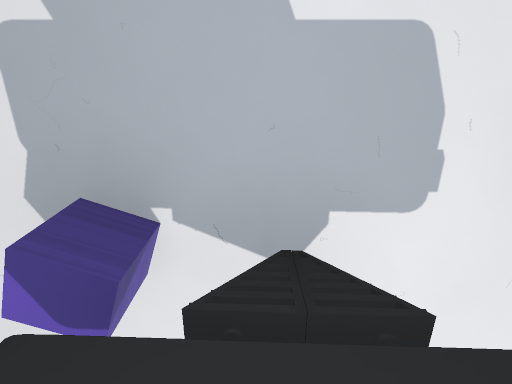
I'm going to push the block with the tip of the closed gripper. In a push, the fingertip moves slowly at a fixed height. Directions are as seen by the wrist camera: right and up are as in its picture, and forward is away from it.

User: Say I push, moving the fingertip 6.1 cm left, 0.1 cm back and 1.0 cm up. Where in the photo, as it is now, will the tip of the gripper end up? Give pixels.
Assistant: (134, 240)

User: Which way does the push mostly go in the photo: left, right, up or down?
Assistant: left

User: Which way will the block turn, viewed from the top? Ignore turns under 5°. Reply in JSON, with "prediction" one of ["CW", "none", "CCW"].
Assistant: {"prediction": "CCW"}
